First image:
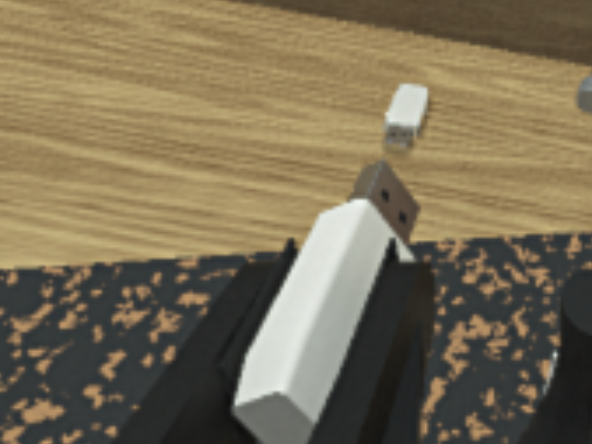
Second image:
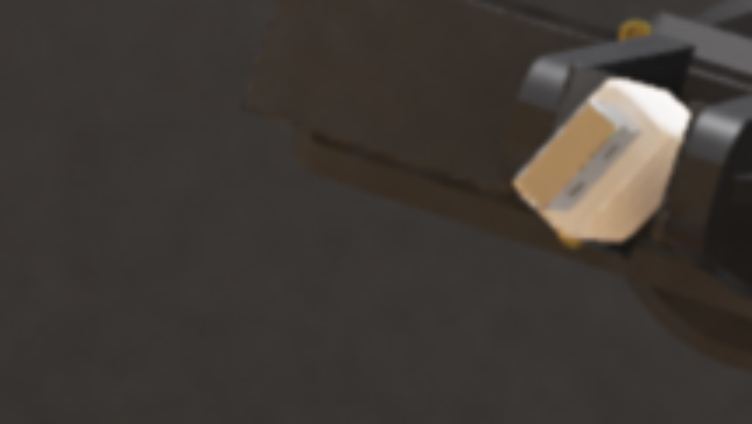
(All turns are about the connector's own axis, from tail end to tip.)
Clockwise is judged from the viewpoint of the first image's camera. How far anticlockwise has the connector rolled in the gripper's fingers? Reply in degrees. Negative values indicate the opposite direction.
26
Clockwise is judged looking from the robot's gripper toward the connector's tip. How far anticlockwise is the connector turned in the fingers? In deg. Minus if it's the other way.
26
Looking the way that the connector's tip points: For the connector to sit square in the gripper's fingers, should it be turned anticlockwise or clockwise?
clockwise
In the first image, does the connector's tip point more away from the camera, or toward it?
away
